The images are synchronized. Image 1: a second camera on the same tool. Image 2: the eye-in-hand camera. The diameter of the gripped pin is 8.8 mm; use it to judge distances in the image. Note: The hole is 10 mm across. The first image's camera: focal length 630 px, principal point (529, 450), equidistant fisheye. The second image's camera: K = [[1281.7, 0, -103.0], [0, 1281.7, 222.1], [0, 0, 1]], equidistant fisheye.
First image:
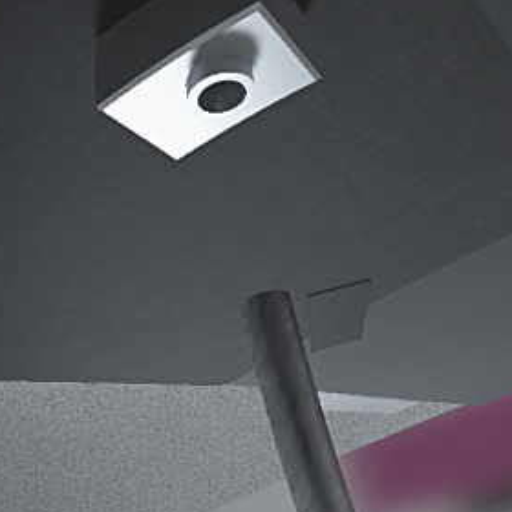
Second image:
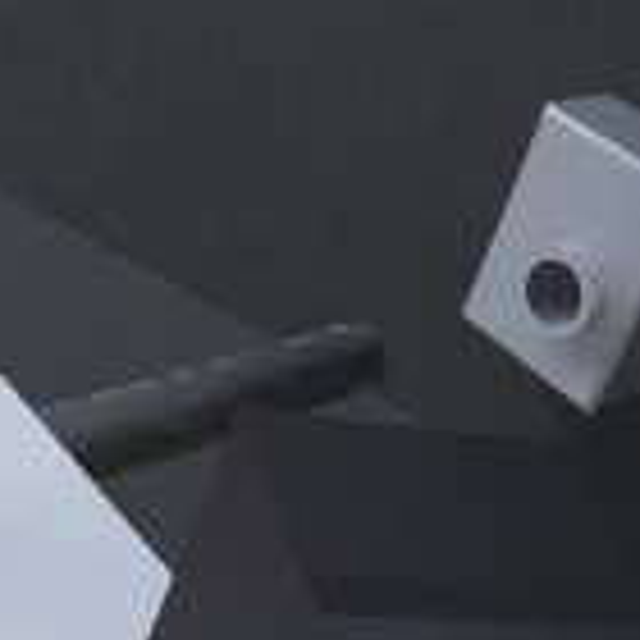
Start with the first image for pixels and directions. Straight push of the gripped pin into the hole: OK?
Yes. It's lined up and straight, so push it straight in.
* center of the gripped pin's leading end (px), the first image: (265, 302)
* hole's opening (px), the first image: (221, 97)
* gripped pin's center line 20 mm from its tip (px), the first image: (295, 414)
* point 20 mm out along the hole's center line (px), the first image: (235, 175)
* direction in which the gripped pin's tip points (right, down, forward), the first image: [-0.33, -0.94, 0.05]
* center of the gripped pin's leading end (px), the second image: (359, 357)
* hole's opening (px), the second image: (553, 293)
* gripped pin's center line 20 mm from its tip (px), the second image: (246, 393)
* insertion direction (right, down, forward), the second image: [0.86, -0.14, 0.49]
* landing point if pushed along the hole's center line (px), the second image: (550, 291)
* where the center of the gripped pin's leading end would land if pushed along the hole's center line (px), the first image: (223, 98)
